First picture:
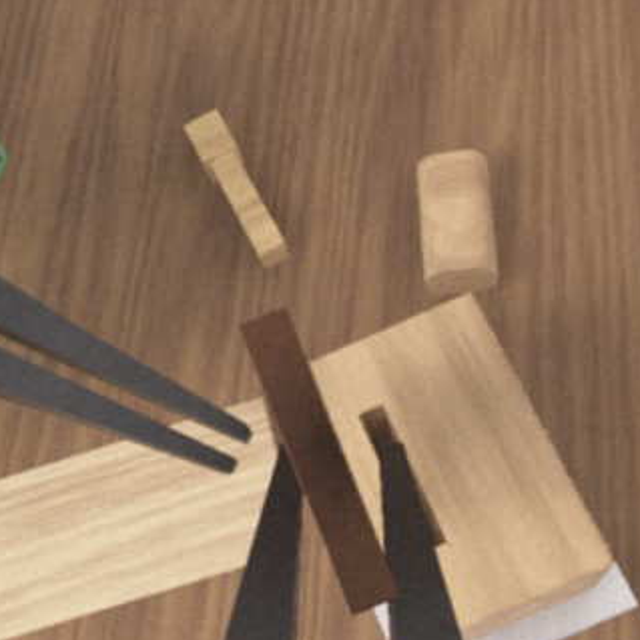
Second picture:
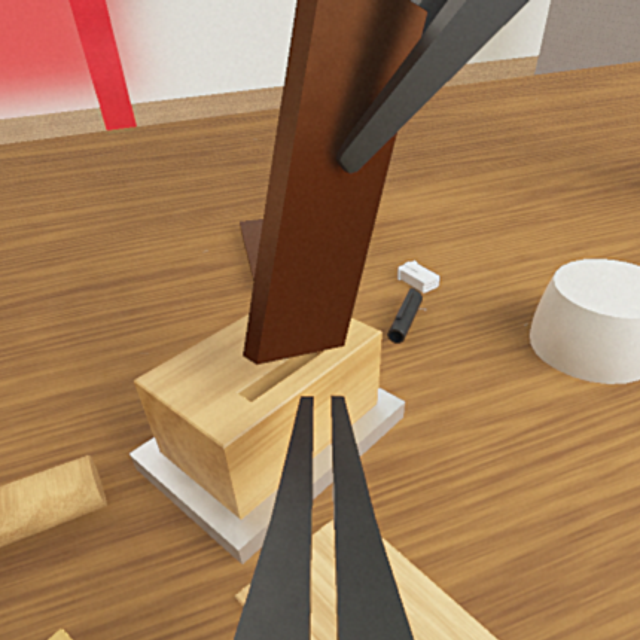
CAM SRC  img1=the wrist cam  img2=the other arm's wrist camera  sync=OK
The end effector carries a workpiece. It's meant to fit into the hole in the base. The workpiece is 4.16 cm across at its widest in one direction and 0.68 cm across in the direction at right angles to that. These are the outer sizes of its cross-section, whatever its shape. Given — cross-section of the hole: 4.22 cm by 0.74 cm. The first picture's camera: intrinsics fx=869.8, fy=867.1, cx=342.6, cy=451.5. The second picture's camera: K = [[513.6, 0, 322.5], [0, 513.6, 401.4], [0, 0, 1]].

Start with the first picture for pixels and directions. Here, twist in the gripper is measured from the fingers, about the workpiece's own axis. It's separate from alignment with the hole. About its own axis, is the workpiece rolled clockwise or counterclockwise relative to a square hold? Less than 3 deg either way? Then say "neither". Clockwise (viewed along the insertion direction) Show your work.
Across its tip, its midline runs from (298, 373) to (360, 529)
Square in the fingers, that would run from (329, 367) to (330, 535)
So it's rolled about 21° counterclockwise
So: counterclockwise

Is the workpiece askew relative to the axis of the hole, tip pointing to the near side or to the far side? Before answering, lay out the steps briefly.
Tip at (329, 451)
50 mm back along its center line: (325, 455)
If it were straight, that would be at (288, 371)
The difference has a component of 85.1 px to the near side
At about 4.82 px/mm, that's 85.1 / 4.82 = 17.7 mm
Its tail end leans asin(17.7 / 50) = 21° that way, so its tip points to the far side
So: far side

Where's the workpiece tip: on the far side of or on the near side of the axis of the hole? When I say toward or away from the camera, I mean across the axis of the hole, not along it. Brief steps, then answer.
The first picture: tip at (329, 451), hole at (401, 475)
The second picture: tip at (297, 351), hole at (286, 368)
Let g be the gap along the axis, d the offset away from the first picture's camera, and s the offset to the right in the first picture
s ≈ -14.8 mm
In the first picture it looks 10.5 mm out along the axis: 0.29 g + 0.95 d + 0.1 s = 10.5
In the second picture it looks 5.2 mm out along the axis: 0.78 g - 0.4 d + 0.49 s = 5.2
Solving: g = 19.4 mm, d = 6.7 mm
So: far side

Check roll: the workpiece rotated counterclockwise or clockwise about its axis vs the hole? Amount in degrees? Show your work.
Across its tip, its midline runs from (298, 373) to (360, 529)
Matched to the hole, that would run from (295, 374) to (363, 528)
So it's rolled about 2° clockwise
So: 2 deg clockwise

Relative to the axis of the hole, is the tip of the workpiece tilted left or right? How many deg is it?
1 deg left
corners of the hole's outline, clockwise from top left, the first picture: (358, 413), (383, 403), (447, 541), (420, 553)
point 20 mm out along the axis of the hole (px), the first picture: (394, 452)
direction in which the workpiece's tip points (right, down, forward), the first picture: [0.00, -0.01, 1.00]
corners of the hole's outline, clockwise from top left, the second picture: (237, 392), (316, 339), (330, 346), (251, 401)
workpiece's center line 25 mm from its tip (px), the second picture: (312, 277)
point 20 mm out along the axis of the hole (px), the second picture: (281, 324)
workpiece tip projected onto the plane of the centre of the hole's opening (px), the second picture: (300, 394)
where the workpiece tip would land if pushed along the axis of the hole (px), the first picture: (340, 473)
